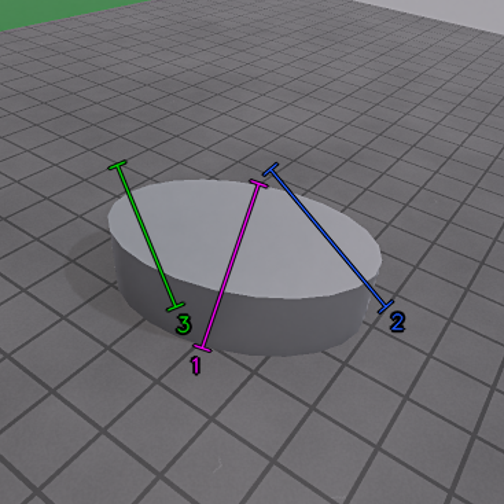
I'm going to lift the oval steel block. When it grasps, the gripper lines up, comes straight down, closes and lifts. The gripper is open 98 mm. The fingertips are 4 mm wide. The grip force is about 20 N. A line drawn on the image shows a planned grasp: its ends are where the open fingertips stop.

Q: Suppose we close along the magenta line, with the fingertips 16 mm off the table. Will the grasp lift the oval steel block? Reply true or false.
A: true
